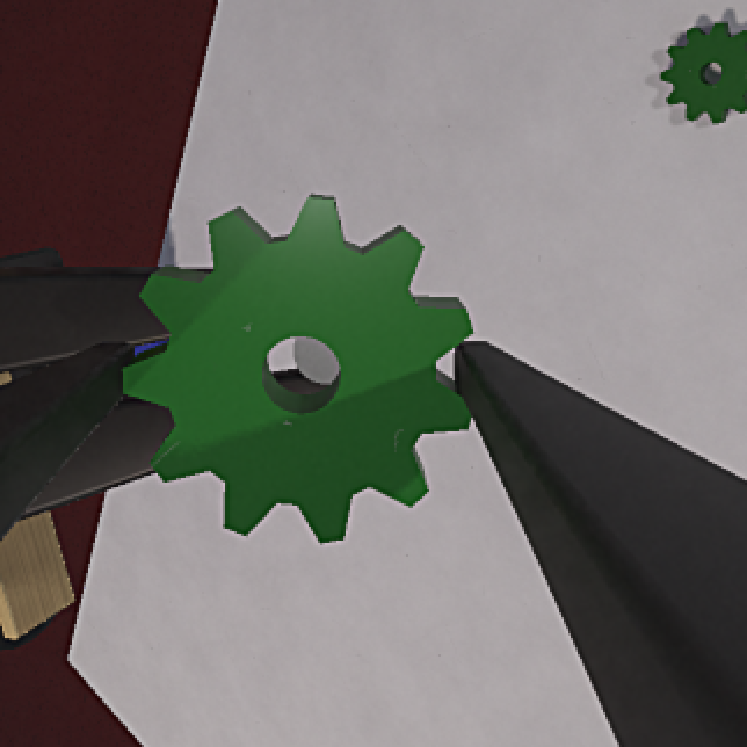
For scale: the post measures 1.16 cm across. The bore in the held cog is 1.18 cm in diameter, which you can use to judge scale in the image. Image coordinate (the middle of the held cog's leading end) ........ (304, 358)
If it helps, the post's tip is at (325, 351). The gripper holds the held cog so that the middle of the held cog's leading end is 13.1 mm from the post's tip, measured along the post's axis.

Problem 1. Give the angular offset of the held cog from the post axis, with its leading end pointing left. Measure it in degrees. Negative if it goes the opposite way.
+4.4
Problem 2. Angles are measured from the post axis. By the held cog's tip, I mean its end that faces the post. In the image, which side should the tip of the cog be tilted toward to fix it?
Right
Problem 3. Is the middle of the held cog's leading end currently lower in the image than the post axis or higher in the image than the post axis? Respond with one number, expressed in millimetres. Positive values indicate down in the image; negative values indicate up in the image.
-1.1
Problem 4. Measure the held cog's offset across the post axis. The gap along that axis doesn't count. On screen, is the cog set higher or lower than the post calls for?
higher
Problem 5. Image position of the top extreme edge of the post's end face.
(325, 319)
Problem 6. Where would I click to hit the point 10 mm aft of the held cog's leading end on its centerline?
(301, 374)
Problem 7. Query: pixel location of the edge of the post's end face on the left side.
(293, 351)
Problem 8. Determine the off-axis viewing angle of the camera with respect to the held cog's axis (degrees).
13.7
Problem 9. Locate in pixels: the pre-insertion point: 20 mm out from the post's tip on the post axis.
(312, 374)
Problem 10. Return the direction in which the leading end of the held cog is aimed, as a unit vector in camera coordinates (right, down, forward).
[-0.02, -0.12, 0.99]
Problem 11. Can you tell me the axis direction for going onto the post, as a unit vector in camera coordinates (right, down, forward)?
[0.06, -0.07, 1.00]
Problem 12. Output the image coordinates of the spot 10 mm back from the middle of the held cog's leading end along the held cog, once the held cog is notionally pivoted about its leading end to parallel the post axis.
(296, 371)
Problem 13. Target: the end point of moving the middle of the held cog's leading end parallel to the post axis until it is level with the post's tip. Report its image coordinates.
(314, 345)
